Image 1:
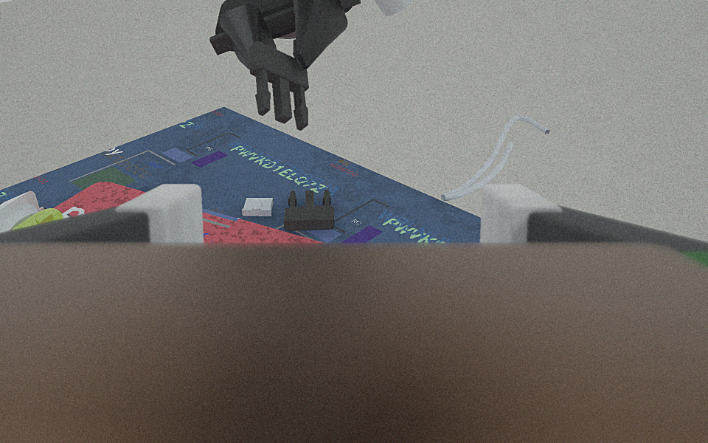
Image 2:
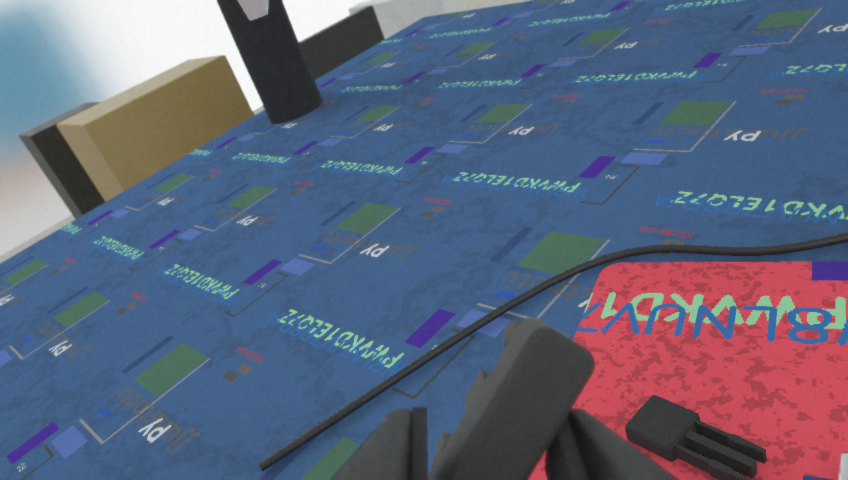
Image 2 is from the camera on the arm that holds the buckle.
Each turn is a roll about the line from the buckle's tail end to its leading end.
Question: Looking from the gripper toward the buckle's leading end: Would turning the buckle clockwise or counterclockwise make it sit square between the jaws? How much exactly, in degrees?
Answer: 31 degrees counterclockwise
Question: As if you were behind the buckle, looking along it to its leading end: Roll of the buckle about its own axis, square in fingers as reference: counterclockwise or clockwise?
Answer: clockwise
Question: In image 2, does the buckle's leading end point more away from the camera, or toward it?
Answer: away
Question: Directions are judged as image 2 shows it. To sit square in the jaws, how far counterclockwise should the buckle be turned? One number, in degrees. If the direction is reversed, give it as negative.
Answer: 31
